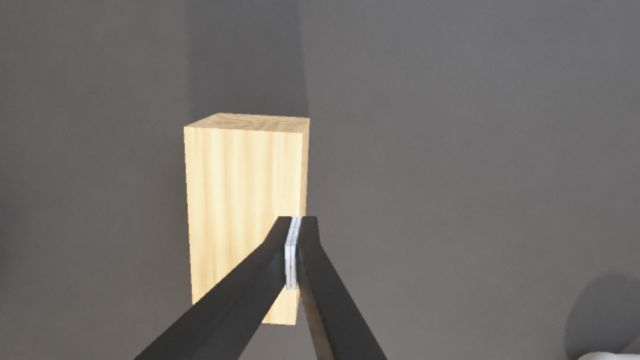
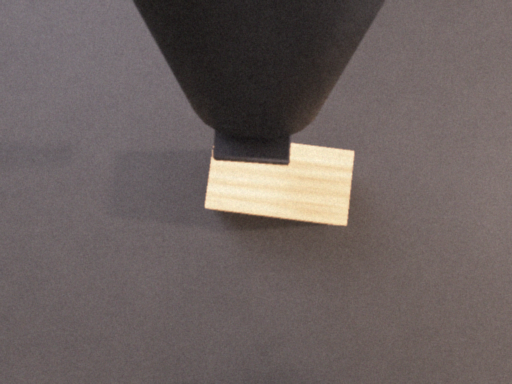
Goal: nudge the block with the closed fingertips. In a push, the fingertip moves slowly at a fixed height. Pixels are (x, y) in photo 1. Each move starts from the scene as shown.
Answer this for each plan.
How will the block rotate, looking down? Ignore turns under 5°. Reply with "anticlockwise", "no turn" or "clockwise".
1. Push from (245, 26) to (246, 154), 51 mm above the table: no turn
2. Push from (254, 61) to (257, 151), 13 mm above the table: no turn
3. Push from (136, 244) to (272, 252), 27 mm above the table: anticlockwise
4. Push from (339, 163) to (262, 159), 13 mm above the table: anticlockwise
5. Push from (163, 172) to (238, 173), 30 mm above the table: clockwise
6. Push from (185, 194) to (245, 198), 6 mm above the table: no turn
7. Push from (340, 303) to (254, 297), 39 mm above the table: clockwise
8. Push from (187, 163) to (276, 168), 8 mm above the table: clockwise
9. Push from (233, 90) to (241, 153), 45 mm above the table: no turn
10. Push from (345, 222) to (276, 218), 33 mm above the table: no turn
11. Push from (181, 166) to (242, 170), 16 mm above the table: clockwise
